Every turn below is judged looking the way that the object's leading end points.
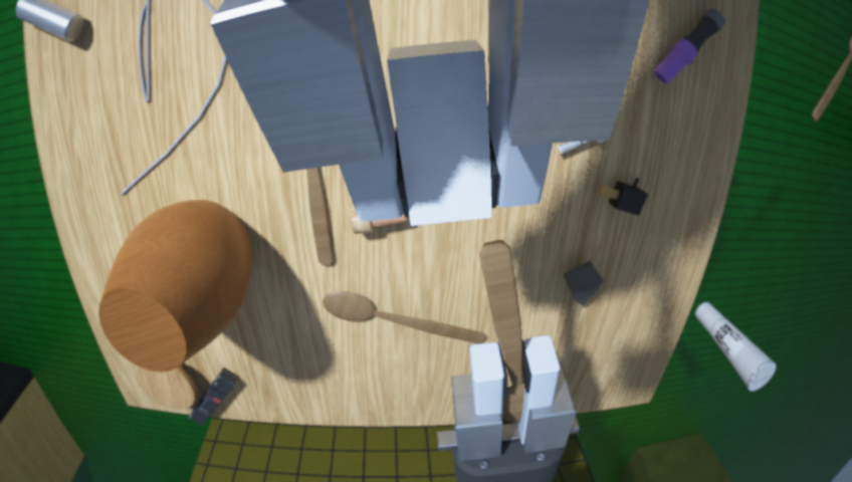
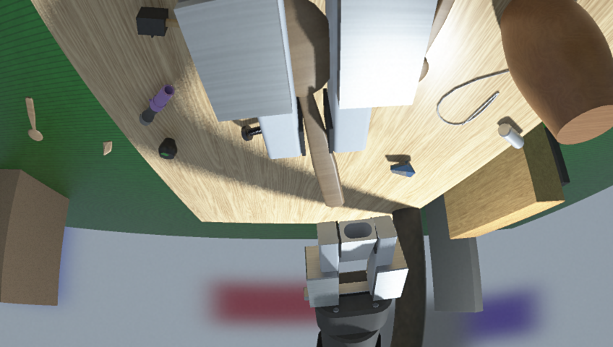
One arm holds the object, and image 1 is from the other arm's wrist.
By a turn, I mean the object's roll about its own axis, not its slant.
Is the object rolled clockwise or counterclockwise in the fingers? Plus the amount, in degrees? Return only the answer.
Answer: 0 degrees
